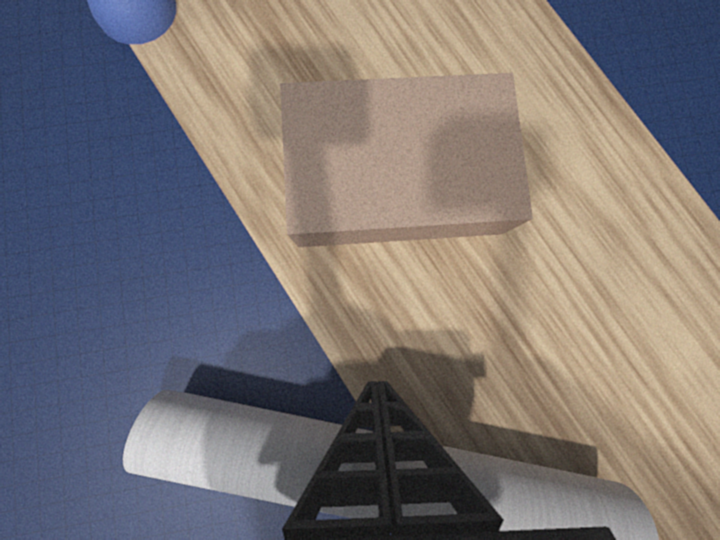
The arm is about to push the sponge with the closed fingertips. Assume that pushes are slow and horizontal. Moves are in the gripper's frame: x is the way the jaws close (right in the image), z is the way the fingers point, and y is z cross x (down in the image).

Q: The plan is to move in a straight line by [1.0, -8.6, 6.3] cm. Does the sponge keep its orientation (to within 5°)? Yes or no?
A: No
